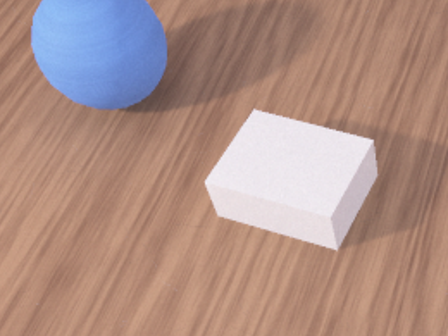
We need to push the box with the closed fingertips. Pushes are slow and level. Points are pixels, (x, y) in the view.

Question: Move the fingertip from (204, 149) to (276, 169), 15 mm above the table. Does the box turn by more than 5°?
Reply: No.
